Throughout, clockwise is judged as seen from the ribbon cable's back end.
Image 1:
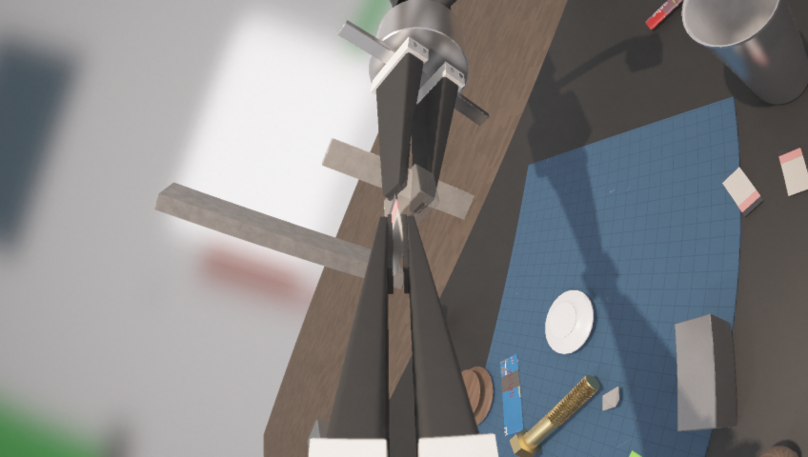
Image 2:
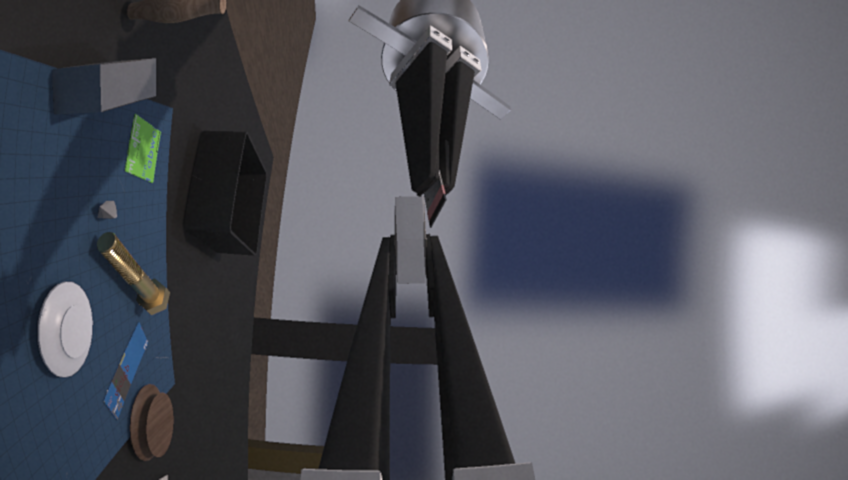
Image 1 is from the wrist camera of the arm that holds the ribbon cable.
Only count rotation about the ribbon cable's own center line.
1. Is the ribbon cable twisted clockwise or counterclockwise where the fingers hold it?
clockwise

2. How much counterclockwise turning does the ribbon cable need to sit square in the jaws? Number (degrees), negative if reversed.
15
